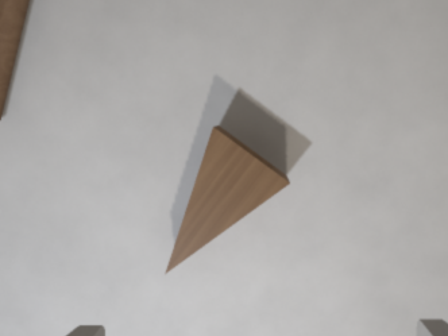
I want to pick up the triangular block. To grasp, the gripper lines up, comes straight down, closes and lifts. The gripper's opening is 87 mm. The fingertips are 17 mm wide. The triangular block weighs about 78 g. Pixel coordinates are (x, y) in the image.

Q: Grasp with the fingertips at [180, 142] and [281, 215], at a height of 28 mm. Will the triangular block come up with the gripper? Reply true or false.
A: true
